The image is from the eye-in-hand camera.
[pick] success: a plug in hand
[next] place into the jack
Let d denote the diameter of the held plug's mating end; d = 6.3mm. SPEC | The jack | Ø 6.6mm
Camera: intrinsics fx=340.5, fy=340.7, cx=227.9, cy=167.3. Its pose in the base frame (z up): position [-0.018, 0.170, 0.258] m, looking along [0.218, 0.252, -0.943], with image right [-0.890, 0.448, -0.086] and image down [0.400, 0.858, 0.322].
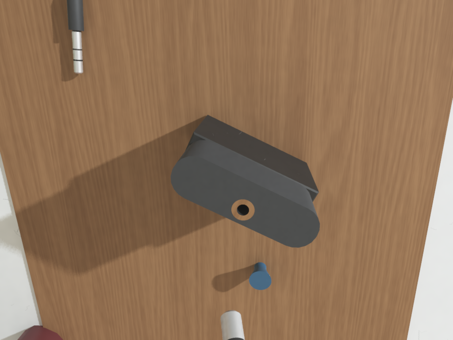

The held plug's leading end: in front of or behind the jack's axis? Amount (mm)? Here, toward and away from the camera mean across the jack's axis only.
In front, 3 mm
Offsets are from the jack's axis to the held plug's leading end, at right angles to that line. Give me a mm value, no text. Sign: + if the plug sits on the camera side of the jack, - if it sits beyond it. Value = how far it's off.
3
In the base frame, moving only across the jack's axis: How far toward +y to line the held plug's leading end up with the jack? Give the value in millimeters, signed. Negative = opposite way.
3
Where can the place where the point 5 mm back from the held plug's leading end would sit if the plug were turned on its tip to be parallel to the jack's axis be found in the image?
(228, 326)
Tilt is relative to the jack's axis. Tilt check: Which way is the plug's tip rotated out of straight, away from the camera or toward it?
The tip is rotated 17° toward the camera.
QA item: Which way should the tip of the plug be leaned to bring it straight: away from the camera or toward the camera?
The tip should be leaned 17° away from the camera.
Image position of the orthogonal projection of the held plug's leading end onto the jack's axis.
(231, 321)
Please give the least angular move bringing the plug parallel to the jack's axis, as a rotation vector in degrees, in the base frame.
[21, 2, 0]
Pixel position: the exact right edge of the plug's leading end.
(237, 313)
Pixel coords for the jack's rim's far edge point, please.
(242, 215)
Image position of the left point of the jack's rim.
(236, 209)
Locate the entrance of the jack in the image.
(242, 210)
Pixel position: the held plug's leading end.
(230, 314)
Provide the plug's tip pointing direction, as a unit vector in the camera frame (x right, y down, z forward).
[-0.12, -0.59, 0.80]
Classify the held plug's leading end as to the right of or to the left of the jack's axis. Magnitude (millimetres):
Left, 1 mm
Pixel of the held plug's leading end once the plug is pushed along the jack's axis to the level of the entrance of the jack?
(242, 204)
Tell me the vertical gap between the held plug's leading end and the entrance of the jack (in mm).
79 mm
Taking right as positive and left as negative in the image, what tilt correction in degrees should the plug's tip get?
13°
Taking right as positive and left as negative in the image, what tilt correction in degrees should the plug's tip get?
13°
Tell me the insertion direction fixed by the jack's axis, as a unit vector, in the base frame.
[0.00, 0.00, -1.00]
